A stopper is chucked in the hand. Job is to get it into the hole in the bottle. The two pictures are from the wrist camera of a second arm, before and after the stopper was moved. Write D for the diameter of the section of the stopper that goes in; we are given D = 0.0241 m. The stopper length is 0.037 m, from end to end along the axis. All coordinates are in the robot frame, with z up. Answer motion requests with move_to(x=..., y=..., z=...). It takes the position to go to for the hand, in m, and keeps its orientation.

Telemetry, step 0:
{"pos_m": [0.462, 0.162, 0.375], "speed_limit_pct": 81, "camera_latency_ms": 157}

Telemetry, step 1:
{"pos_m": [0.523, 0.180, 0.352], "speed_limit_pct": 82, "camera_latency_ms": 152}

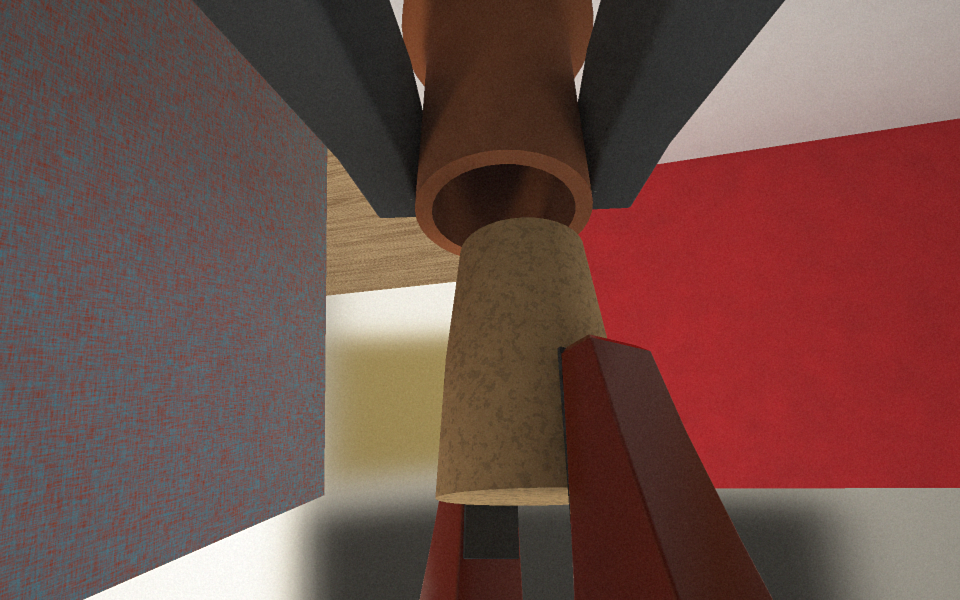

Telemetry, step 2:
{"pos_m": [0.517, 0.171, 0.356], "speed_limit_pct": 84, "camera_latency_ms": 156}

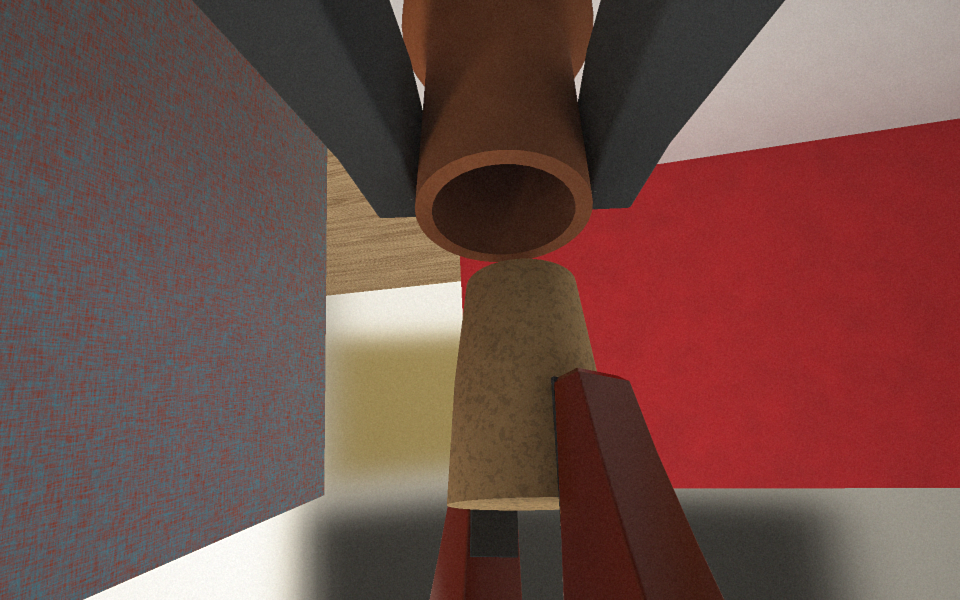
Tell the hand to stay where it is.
move_to(x=0.517, y=0.171, z=0.356)
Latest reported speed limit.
84%
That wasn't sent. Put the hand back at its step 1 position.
move_to(x=0.523, y=0.180, z=0.352)
